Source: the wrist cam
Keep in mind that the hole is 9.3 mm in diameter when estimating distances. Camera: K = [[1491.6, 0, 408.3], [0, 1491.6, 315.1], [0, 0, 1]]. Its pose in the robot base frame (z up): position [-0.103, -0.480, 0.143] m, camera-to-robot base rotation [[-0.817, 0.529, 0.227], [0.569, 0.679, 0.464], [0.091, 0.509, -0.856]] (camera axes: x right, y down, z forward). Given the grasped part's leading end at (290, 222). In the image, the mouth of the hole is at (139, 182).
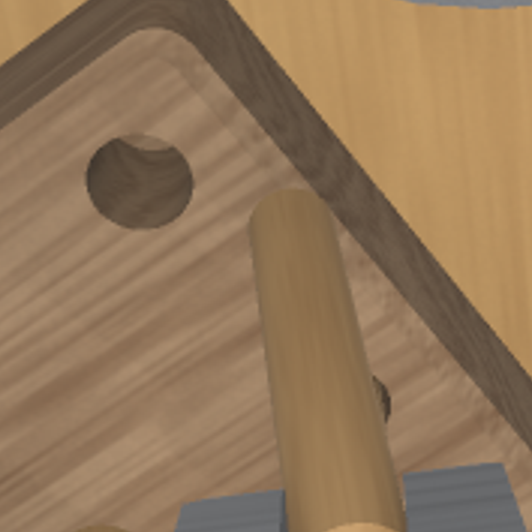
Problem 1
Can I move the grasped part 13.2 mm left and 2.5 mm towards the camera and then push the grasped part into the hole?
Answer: No. Swing the grasped part's tail end 3.5° left, pivoting on its tip. Then make that move, and push it straight in.

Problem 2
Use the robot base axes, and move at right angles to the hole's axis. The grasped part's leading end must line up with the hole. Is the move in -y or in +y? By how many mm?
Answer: 10.5 mm -y

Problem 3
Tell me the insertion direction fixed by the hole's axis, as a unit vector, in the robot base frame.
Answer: [0.00, 0.00, -1.00]

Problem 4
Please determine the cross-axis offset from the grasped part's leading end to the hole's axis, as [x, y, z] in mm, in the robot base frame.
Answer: [8.4, -10.5, 0.0]
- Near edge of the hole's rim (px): (140, 134)
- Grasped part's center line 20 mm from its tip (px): (312, 338)
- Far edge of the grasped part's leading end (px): (288, 249)
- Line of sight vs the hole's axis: 25.9°
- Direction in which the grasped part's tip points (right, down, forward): [-0.15, -0.50, 0.85]
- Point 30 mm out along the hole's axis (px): (112, 368)
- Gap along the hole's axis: 1.2 mm
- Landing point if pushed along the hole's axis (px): (290, 216)
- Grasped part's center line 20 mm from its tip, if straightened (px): (296, 340)
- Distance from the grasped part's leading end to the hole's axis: 13.5 mm
